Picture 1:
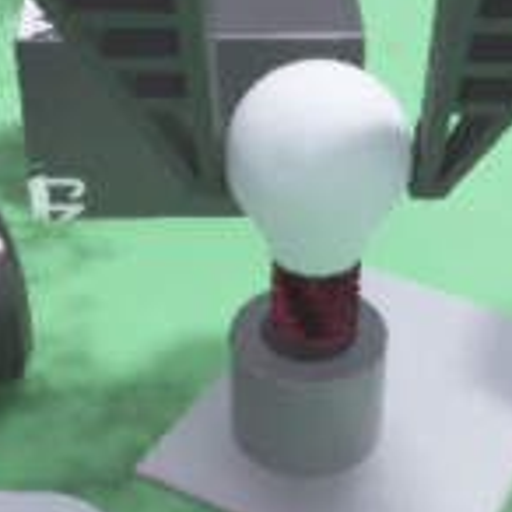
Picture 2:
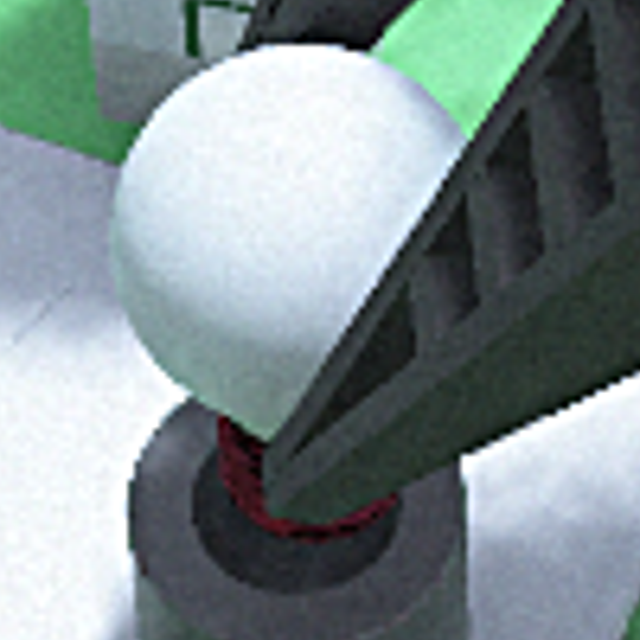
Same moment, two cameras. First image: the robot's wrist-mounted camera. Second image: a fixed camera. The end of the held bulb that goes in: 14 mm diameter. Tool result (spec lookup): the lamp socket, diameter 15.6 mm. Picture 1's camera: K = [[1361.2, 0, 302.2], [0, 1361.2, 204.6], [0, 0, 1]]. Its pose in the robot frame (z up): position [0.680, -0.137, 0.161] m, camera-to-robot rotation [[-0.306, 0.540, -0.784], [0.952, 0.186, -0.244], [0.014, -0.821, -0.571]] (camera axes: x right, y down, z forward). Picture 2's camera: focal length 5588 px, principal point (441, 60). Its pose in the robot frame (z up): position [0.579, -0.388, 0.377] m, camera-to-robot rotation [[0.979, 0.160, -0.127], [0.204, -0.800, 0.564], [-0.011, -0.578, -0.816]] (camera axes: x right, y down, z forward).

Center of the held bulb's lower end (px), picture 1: (314, 319)
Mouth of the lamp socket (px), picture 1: (308, 330)
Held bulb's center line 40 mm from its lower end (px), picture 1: (320, 94)
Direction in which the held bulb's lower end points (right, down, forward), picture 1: [-0.01, 0.82, 0.57]
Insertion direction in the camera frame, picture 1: [-0.01, 0.82, 0.57]
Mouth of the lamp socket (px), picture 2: (296, 502)
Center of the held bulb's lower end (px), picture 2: (315, 466)
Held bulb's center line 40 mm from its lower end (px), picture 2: (298, 157)
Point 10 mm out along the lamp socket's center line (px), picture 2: (291, 431)
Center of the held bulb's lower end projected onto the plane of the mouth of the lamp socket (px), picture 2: (316, 490)
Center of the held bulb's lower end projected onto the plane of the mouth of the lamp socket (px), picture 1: (314, 336)

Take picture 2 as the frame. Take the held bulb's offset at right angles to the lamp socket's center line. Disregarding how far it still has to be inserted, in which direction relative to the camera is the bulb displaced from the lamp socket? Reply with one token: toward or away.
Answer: away

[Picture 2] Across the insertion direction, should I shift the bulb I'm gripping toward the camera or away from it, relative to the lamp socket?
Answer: I should shift it toward the camera.

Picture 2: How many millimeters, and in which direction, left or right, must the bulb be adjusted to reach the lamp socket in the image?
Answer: 1.6 mm, left

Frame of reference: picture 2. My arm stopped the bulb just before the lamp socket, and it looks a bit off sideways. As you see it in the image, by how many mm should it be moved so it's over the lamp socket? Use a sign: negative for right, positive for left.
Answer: +1.6 mm

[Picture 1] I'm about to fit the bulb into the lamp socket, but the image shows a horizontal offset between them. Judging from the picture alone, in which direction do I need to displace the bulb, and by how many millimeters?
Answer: Left, 0.9 mm.
